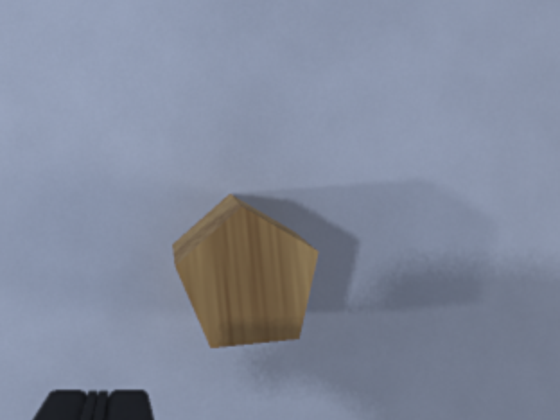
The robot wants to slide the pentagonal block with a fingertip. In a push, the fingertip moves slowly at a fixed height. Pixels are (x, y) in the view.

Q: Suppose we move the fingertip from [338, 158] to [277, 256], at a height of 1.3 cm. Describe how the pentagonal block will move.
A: It slides, and turns clockwise by about 20° (seen from above).
